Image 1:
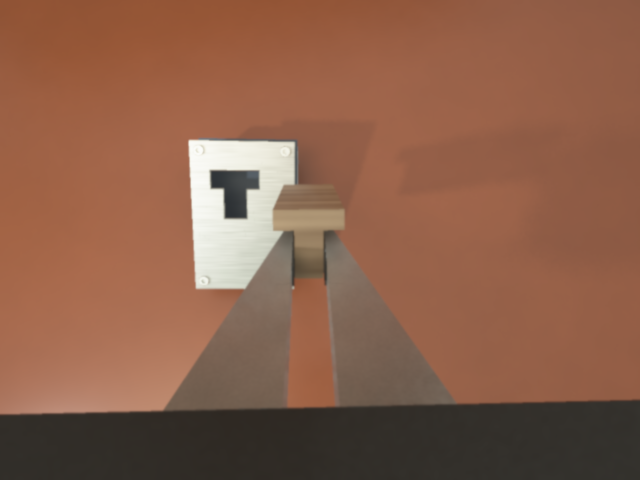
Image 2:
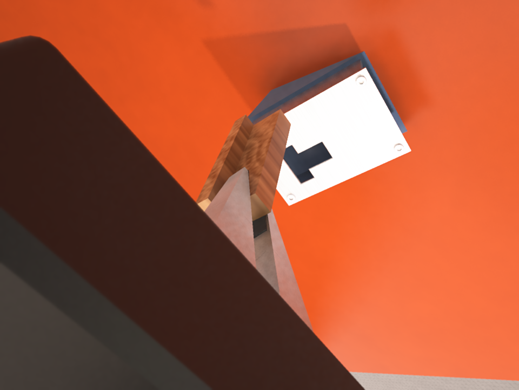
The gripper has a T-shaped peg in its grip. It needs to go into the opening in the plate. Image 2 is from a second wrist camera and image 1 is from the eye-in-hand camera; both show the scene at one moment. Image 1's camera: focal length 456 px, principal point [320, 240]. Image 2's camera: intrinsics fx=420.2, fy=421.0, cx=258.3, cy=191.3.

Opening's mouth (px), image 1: [235, 194]
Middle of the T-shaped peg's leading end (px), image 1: [308, 208]
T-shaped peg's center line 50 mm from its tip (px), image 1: [308, 227]
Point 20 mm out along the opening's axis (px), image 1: [229, 199]
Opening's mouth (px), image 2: [308, 159]
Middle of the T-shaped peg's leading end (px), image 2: [266, 127]
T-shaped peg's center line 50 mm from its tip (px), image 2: [251, 175]
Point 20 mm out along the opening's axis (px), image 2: [305, 175]
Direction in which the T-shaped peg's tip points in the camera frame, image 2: [0.16, -0.56, 0.81]
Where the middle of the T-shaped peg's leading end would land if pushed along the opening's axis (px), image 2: [274, 104]
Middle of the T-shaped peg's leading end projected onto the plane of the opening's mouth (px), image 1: [308, 199]
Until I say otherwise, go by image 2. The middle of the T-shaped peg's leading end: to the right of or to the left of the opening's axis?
Left
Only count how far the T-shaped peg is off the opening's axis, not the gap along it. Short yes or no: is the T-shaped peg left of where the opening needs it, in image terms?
Yes
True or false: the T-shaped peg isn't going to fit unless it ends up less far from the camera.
False
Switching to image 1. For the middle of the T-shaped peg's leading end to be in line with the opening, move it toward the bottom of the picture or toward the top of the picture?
Up
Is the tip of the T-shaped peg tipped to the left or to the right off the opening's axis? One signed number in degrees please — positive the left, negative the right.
0
